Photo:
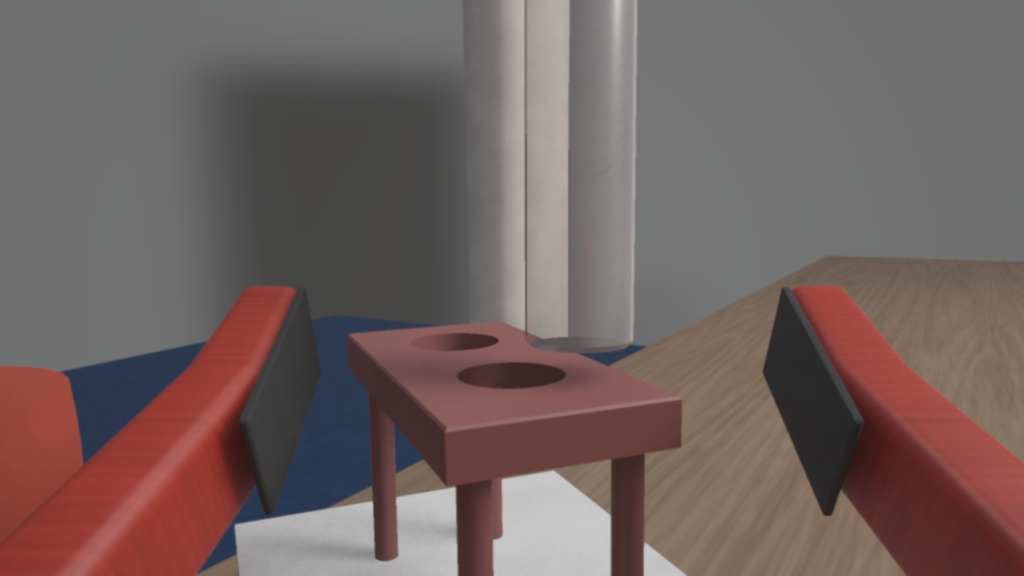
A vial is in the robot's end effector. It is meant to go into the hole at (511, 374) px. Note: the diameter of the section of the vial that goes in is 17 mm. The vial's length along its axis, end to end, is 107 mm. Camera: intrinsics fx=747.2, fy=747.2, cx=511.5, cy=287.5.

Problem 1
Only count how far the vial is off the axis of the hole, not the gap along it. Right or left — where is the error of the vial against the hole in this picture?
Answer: Right
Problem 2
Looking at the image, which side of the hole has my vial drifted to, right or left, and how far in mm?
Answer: Right, 10.7 mm
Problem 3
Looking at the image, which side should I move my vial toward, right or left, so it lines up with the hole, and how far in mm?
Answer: Left, 10.7 mm
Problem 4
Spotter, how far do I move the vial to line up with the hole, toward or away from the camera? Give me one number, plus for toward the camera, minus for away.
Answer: -1.0 mm
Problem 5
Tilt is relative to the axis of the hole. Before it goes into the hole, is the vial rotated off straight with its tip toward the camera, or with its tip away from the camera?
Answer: It's rotated with its tip toward the camera.
